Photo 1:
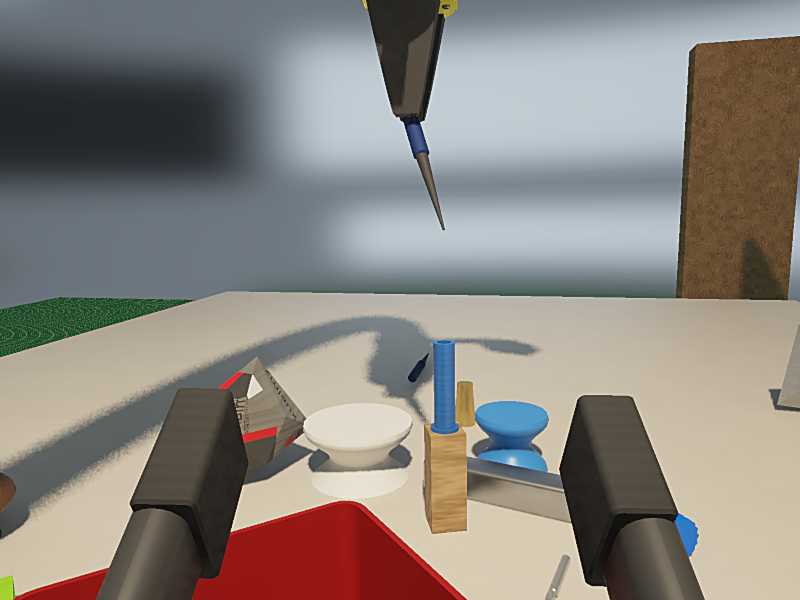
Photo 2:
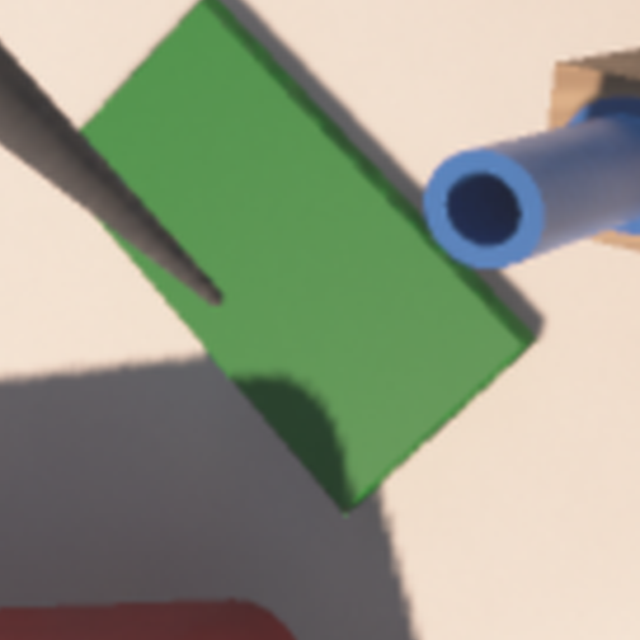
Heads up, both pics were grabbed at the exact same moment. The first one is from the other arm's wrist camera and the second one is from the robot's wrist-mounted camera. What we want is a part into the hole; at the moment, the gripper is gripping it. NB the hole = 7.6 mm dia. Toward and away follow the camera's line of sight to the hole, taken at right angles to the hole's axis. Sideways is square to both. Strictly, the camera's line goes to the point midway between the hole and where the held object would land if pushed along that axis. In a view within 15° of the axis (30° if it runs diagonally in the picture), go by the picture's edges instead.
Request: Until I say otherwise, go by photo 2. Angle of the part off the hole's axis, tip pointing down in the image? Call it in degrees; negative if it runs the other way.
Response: 31
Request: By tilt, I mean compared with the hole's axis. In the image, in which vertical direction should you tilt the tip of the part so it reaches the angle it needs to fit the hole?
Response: Up
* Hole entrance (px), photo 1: [444, 342]
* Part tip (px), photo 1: [443, 230]
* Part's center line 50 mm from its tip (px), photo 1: [420, 152]
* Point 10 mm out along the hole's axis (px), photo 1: [443, 324]
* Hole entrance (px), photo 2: [483, 208]
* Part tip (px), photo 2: [216, 297]
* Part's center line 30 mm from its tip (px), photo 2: [28, 124]
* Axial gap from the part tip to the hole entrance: 62 mm
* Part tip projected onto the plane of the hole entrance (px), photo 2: [485, 215]
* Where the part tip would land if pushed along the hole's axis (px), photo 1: [444, 342]
